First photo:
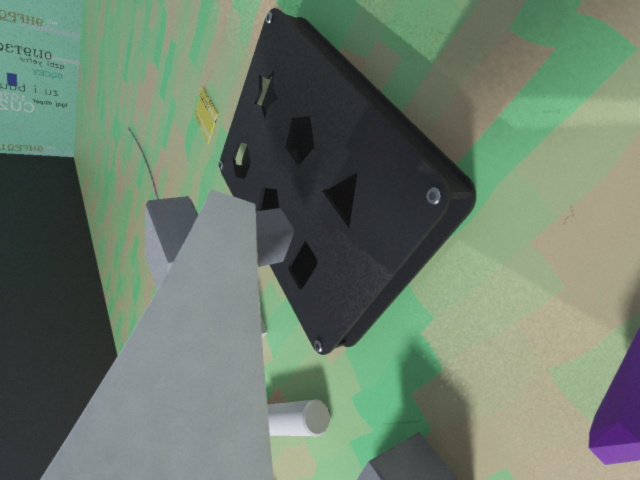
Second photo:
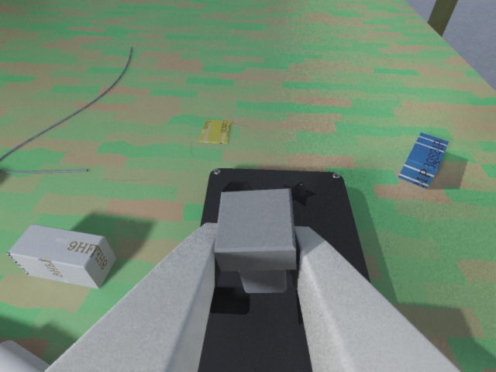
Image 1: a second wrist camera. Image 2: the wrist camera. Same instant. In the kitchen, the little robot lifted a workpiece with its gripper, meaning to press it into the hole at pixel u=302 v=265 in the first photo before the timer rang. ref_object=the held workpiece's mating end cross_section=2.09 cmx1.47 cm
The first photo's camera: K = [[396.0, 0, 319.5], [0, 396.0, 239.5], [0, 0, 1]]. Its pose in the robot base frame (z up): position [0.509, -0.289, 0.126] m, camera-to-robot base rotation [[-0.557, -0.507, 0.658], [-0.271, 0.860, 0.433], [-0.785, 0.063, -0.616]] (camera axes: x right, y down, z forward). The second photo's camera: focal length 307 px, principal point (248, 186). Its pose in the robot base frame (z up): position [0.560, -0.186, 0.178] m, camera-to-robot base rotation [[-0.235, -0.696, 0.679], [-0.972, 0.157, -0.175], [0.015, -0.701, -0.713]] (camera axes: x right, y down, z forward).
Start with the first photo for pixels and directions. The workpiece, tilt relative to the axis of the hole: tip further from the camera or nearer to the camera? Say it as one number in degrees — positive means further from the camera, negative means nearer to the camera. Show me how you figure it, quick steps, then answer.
If it were straight, the workpiece would be seen about 58° from end-on
It's seen about 63° from end-on
Its rear end leans 63 - 58 = 5° further from the camera, so its tip points nearer to the camera
Answer: -5
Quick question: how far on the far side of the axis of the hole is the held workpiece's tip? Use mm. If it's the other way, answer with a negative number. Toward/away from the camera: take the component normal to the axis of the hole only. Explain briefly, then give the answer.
The first photo: tip at (280, 235), hole at (302, 265)
The second photo: tip at (265, 278), hole at (229, 299)
Let g be the gap along the axis, d the offset away from the first photo's camera, and s the offset downward in the first photo
s ≈ -14.1 mm
In the first photo it looks 7.4 mm out along the axis: 0.82 g + 0.57 d + 0.03 s = 7.4
In the second photo it looks 18.4 mm across the axis (right is positive): -0.68 d - 0.74 s = 18.4
Solving: g = 17.7 mm, d = -11.7 mm
Answer: -11.7
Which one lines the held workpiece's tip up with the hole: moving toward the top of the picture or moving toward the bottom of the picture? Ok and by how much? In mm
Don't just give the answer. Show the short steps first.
Tip at (280, 235), hole at (302, 265)
Gap along the axis ≈ 17.8 mm
Pushed straight in, it lands at (314, 233)
Its miss has a component of 30.5 px toward the top of the picture
Scale that way ≈ 2.16 px/mm
Offset = 30.5 / 2.16 = 14.1 mm
Answer: 14.1 mm down
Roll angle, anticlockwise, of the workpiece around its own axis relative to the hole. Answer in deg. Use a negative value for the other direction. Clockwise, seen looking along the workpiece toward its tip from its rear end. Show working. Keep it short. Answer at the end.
Across its tip, its midline runs from (273, 223) to (288, 248)
Matched to the hole, that would run from (273, 223) to (288, 248)
So it's rolled about 0°
Answer: 0
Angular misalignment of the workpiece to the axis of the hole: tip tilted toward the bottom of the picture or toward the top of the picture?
Up
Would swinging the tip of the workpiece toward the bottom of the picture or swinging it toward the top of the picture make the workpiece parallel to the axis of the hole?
Down
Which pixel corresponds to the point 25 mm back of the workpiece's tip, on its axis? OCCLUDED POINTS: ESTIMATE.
(224, 245)
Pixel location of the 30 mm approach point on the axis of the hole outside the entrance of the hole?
(245, 272)
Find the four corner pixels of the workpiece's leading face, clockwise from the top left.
(279, 205), (294, 230), (282, 263), (268, 239)
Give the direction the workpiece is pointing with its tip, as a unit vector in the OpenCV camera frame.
[0.82, -0.17, 0.54]
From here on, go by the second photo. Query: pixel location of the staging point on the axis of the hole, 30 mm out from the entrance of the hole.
(227, 271)
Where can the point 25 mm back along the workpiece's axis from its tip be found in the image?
(260, 252)
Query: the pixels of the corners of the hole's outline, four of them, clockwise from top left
(211, 284), (250, 286), (249, 314), (207, 313)
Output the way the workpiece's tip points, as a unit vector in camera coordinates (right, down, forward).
[0.12, 0.69, 0.72]
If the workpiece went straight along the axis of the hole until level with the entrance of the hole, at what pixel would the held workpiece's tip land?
(263, 294)
